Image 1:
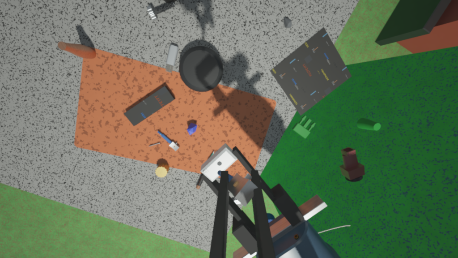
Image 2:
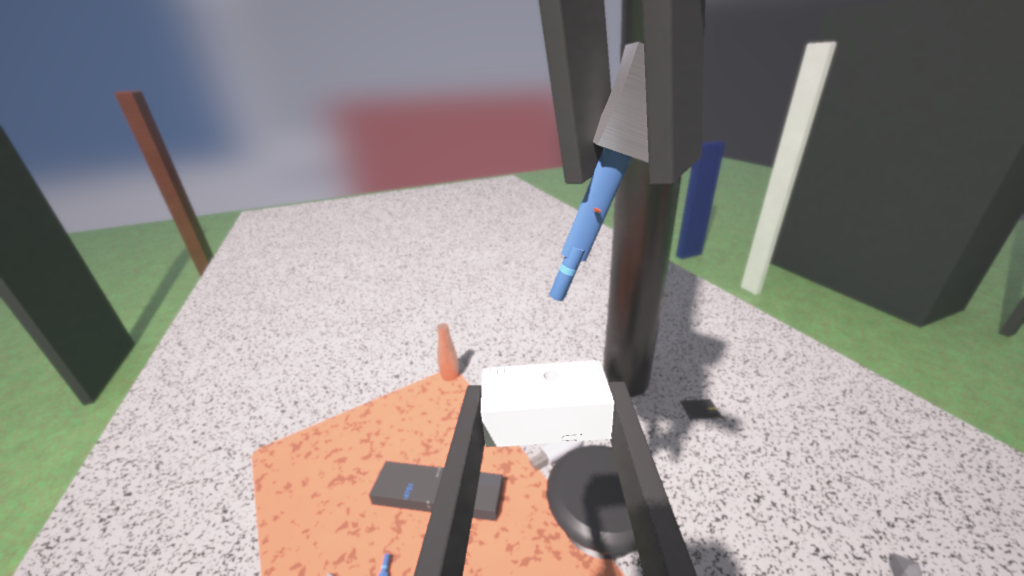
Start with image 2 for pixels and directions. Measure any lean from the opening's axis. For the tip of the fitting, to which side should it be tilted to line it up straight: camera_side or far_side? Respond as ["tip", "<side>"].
["tip", "far_side"]

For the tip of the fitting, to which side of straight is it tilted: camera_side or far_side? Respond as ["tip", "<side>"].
["tip", "camera_side"]

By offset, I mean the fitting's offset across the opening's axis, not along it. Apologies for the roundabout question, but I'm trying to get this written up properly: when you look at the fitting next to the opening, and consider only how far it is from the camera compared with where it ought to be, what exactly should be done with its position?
Move it closer to the camera

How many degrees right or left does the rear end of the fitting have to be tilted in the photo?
21° left.

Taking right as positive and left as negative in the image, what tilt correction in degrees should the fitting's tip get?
21°

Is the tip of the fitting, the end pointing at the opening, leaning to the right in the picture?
No

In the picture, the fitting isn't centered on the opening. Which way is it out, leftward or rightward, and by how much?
Rightward, 1.6 mm

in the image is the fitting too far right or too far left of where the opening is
too far right

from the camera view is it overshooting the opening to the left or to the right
to the right
